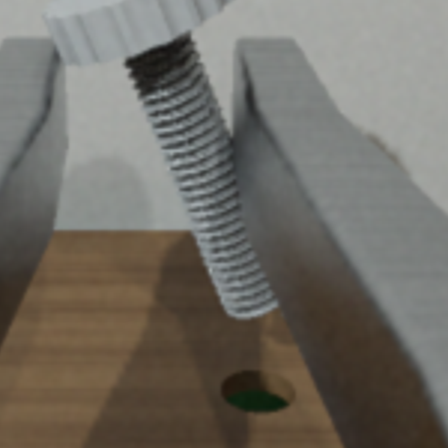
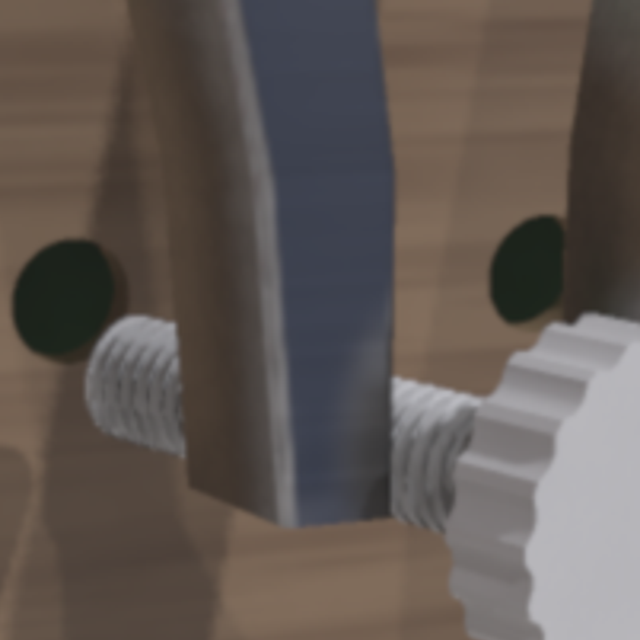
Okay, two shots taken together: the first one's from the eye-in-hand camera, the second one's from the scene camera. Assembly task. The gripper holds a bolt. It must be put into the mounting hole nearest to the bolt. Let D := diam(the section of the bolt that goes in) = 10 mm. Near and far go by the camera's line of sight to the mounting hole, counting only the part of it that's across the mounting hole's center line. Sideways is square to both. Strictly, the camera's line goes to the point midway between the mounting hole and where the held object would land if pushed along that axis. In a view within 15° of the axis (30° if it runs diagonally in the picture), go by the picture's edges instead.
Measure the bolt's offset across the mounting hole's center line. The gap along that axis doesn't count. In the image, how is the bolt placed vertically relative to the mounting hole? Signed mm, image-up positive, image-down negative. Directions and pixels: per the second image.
-2.9 mm
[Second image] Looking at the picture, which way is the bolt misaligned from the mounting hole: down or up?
Down
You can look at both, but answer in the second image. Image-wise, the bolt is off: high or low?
Low
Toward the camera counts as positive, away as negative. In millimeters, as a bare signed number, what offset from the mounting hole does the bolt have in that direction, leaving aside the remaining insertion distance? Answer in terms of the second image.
-1.8
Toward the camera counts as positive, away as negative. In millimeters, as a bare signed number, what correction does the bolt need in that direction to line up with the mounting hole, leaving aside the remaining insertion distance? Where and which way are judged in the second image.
1.8
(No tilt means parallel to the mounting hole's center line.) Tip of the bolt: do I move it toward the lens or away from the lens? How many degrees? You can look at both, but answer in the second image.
Away from the lens, 18°
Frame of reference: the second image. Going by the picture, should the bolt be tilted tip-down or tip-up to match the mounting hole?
tip-up
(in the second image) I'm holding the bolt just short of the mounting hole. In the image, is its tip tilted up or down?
Down
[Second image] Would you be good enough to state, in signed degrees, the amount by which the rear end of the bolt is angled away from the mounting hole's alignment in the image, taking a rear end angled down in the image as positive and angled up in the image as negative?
-11°
